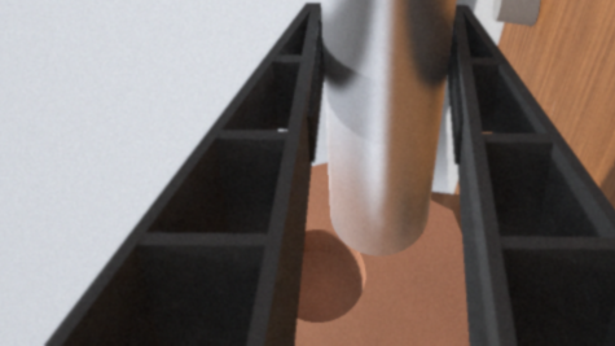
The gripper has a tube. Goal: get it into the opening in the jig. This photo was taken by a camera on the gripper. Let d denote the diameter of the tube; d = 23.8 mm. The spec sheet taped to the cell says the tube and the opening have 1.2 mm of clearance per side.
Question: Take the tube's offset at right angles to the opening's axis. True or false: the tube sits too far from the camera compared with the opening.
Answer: True
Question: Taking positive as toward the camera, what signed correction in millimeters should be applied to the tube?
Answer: +3.0 mm
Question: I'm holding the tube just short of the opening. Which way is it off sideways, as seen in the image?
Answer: Right.
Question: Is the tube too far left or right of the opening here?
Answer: right
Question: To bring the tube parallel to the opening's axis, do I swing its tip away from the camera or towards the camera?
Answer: Away
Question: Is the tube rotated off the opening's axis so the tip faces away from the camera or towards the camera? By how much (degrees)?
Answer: Towards, 3°
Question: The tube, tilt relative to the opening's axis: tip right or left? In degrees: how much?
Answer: Right, 6°
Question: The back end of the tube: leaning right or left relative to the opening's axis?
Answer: Left
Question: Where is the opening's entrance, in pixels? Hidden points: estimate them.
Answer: (318, 274)
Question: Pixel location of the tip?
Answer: (379, 209)
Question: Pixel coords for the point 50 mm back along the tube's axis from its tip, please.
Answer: (385, 83)
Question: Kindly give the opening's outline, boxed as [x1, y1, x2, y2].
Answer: [270, 229, 365, 322]
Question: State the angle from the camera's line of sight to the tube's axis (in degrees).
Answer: 29°
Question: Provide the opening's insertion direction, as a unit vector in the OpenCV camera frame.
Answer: [-0.14, 0.62, 0.77]
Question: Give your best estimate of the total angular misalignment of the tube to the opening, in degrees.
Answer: 7°
